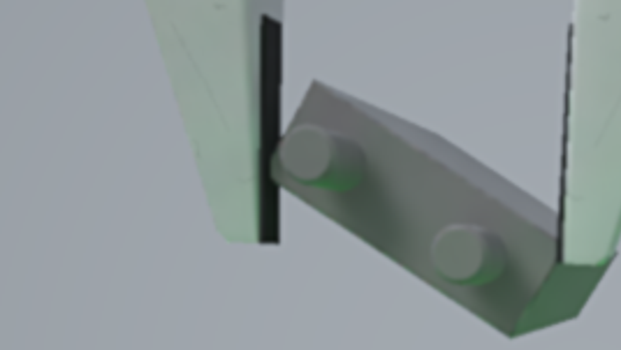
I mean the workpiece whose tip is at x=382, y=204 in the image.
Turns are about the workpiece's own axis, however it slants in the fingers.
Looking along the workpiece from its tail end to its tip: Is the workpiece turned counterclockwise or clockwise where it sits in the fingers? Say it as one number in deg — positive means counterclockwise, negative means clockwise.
+29

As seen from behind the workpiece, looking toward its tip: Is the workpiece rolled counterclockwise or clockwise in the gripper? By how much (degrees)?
Counterclockwise, 29°
